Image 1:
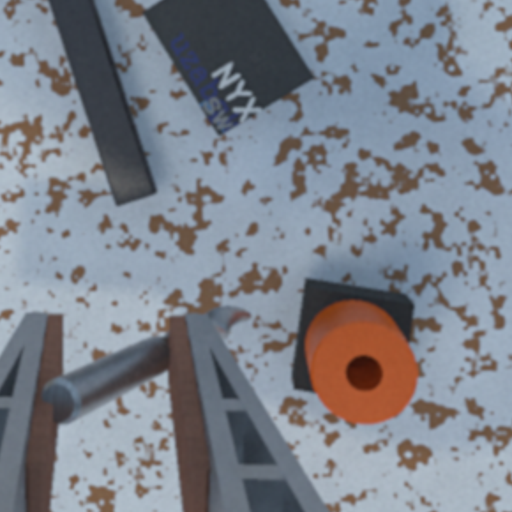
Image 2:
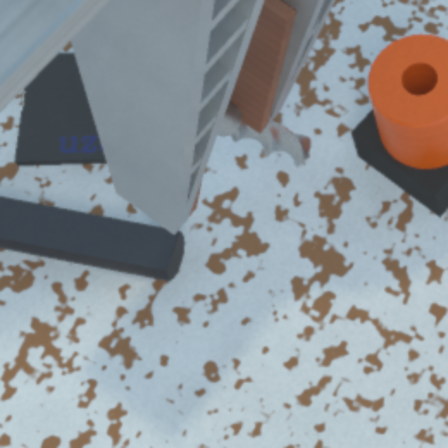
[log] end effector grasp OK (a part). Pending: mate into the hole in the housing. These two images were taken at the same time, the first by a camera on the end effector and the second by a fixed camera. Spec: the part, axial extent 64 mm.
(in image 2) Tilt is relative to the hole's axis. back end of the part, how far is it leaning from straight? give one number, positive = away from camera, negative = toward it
-12°

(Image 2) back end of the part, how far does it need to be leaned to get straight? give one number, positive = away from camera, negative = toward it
+12°

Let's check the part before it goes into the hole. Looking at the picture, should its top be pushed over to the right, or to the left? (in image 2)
Right

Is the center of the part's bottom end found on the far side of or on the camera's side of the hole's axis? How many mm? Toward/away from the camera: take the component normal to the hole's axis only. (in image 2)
Camera's side, 8 mm
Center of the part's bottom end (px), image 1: [236, 315]
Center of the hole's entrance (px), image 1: [364, 373]
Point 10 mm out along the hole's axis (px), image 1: [370, 389]
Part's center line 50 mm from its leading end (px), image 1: [111, 377]
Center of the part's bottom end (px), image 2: [302, 151]
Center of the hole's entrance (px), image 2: [419, 78]
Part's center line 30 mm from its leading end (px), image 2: [238, 124]
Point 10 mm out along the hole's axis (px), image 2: [414, 53]
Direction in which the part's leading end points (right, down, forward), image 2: [0.21, 0.24, 0.95]
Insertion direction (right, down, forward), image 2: [0.02, 0.50, 0.87]
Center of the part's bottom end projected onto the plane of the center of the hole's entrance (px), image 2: [303, 154]
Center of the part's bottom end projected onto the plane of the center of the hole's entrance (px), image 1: [237, 314]

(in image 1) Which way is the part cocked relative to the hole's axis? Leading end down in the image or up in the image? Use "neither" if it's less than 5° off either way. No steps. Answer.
neither

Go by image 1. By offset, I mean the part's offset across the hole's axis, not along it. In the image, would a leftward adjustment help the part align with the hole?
No

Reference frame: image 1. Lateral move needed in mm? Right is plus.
23 mm

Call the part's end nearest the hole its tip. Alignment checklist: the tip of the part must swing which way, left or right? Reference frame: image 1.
left
